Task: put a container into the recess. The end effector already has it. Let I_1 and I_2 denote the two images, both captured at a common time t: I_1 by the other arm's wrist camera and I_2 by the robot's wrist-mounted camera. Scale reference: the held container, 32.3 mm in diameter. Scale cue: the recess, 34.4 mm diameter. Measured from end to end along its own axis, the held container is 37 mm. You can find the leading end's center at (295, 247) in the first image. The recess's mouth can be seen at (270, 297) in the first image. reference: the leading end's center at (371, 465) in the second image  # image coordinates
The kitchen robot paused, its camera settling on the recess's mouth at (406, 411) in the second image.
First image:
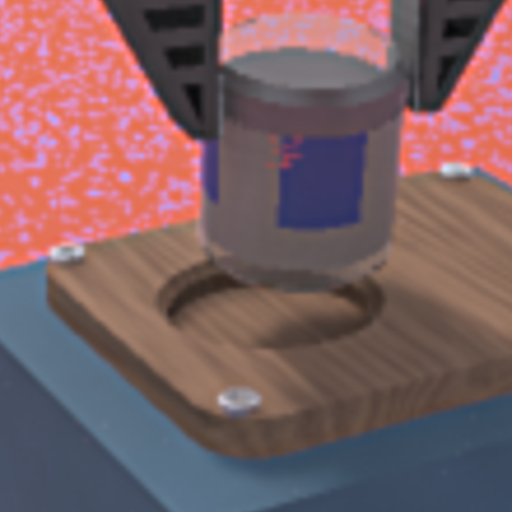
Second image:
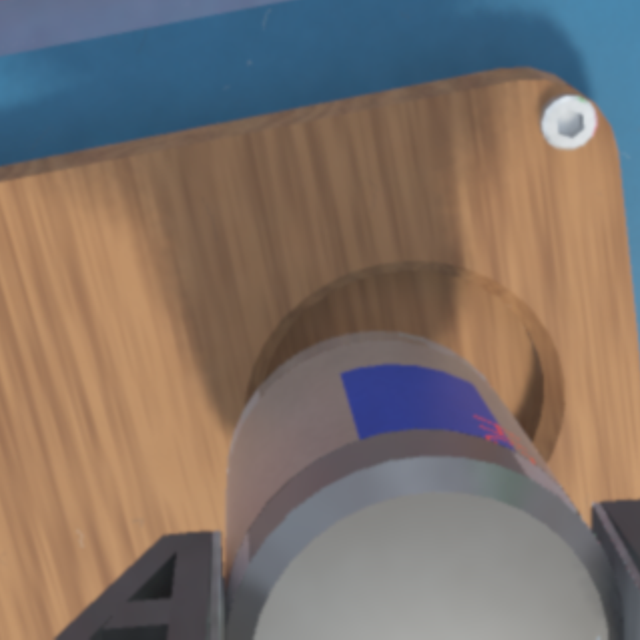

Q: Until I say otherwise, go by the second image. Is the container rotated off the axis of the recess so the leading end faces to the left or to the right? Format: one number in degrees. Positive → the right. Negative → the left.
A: -2

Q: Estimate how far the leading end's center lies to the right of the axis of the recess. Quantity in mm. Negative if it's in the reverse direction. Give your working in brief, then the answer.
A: Leading end at (371, 465), recess at (406, 411)
Gap along the axis ≈ 7.6 mm
Pushed straight in, it lands at (363, 430)
Its miss has a component of 46.0 px to the left
Scale that way ≈ 8.44 px/mm
Offset = 46.0 / 8.44 = 5.5 mm
Answer: -5.5

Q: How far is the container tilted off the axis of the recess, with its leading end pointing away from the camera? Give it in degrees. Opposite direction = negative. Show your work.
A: If it were straight, the container would be seen about 33° from end-on
It's seen about 25° from end-on
Its tail end leans 33 - 25 = 8° nearer to the camera, so its leading end points further from the camera
Answer: 8

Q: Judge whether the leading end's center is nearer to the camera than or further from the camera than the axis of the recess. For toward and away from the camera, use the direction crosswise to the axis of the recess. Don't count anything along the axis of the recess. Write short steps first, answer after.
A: The second image: leading end at (371, 465), recess at (406, 411)
The first image: leading end at (295, 247), recess at (270, 297)
Let g be the gap along the axis, d the offset away from the second image's camera, and s the offset to the right in the second image
s ≈ -5.4 mm
In the second image it looks 4.5 mm out along the axis: 0.51 g + 0.86 d + 0.03 s = 4.5
In the first image it looks 8.5 mm out along the axis: 0.91 g + 0.35 d - 0.23 s = 8.5
Solving: g = 7.6 mm, d = 0.9 mm
Answer: Further

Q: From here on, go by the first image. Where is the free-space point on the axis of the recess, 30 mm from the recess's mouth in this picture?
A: (270, 130)

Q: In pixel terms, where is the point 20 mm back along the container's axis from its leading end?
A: (301, 143)

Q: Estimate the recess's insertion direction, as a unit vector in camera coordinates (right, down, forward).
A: [-0.01, 0.80, 0.60]

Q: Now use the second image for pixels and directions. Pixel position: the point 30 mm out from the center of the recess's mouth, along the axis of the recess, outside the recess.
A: (457, 577)

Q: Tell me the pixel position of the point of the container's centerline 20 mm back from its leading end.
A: (398, 554)

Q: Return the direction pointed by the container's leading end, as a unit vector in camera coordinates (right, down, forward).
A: [-0.08, -0.14, 0.99]

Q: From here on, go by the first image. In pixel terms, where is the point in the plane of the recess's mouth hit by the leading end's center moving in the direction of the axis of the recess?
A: (294, 288)
